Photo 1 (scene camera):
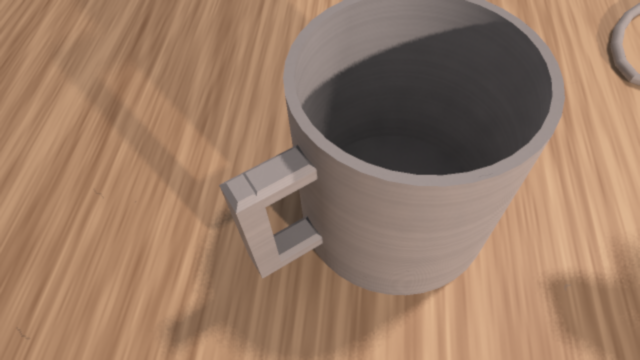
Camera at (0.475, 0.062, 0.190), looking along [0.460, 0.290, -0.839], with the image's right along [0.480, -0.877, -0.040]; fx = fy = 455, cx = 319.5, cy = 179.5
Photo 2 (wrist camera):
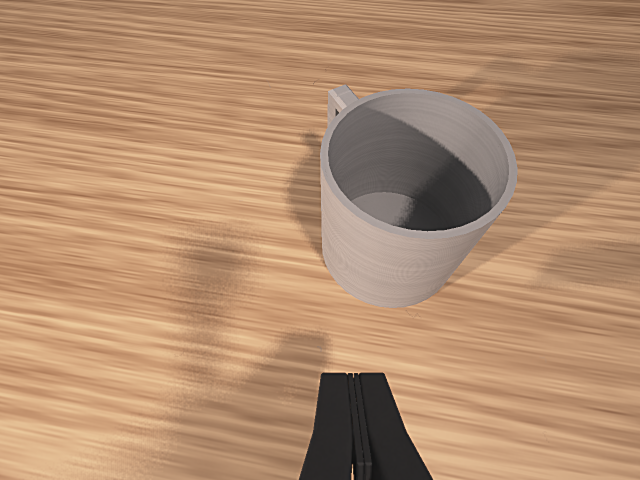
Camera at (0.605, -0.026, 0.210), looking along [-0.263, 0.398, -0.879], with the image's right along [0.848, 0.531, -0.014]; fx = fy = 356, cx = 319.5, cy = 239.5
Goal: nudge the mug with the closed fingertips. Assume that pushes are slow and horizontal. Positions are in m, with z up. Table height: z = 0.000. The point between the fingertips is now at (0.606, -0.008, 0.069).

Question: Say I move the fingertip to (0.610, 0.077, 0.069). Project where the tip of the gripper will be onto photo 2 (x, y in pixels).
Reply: (451, 222)

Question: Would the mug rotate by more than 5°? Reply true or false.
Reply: true
